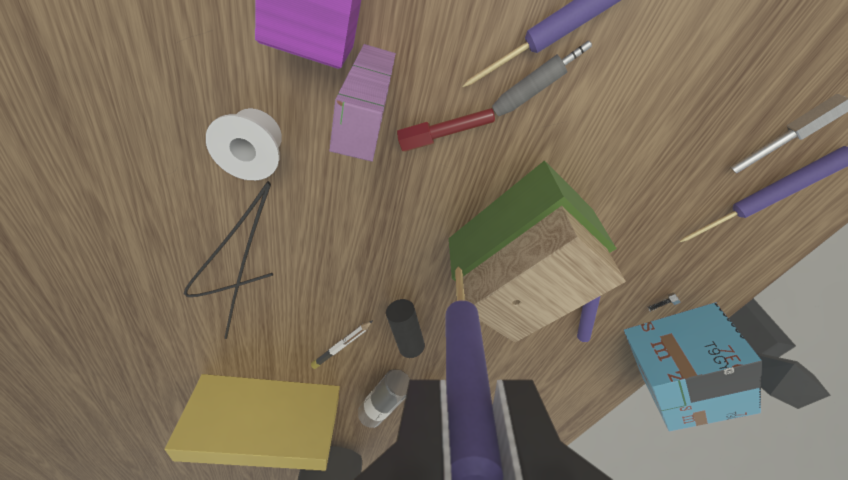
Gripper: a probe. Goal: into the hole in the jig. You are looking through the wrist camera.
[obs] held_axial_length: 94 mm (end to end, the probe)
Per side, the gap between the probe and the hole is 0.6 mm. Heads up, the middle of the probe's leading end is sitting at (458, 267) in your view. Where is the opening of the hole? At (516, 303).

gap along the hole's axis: 1.85 cm
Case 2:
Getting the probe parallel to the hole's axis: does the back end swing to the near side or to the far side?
far side
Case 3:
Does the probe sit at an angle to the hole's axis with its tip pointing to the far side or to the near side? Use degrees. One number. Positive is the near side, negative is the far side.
-19.2
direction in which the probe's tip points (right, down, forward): [0.06, -0.37, 0.93]
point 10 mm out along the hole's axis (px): (520, 318)
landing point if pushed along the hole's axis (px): (455, 238)
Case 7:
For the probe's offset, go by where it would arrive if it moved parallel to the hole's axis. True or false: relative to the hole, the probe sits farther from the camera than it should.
False
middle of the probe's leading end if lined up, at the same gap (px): (523, 331)
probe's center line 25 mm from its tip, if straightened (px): (463, 314)
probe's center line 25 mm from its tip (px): (460, 297)
